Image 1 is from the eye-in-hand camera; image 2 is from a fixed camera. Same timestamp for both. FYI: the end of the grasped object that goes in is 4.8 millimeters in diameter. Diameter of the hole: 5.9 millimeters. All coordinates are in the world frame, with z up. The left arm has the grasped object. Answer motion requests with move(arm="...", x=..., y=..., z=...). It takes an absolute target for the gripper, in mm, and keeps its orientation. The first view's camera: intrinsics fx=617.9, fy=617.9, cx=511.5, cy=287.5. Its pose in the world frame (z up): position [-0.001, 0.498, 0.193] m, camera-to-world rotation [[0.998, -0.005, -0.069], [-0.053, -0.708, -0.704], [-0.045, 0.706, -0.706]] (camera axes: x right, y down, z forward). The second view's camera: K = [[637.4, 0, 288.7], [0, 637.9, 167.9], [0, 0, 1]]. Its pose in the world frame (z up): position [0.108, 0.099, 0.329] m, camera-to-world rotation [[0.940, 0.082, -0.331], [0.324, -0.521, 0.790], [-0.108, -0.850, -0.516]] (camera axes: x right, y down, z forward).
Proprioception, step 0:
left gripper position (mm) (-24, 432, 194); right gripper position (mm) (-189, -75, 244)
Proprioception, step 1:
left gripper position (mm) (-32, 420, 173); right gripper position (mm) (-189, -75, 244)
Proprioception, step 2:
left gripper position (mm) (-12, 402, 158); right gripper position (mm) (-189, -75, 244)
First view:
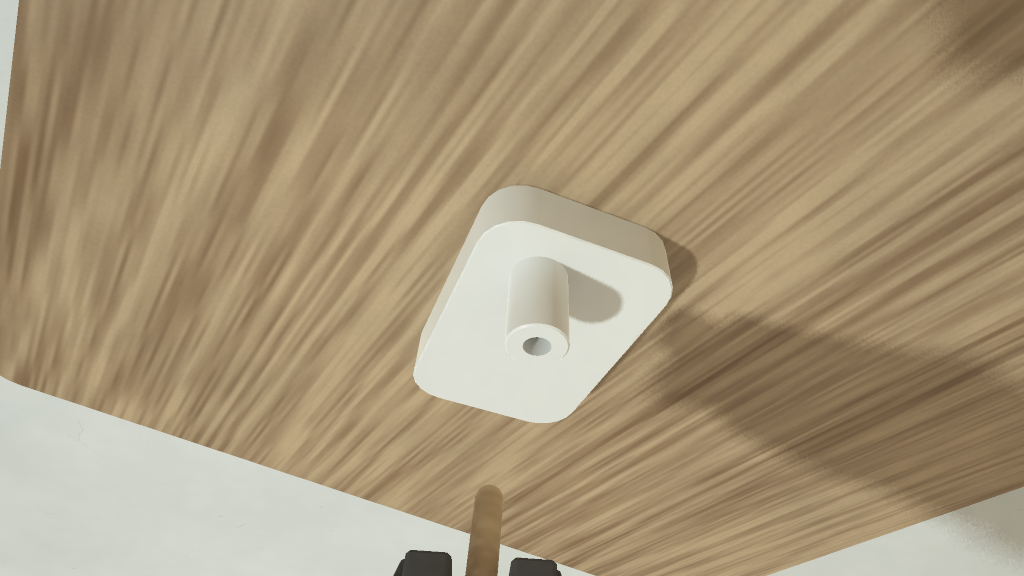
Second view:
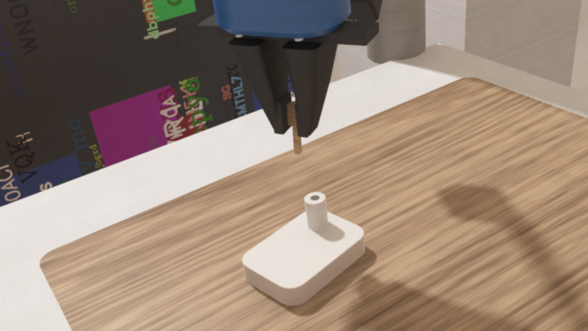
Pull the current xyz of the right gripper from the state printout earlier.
(-189, -75, 244)
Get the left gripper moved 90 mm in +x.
move(arm="left", x=78, y=402, z=158)
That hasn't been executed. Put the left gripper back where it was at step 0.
move(arm="left", x=-24, y=432, z=194)
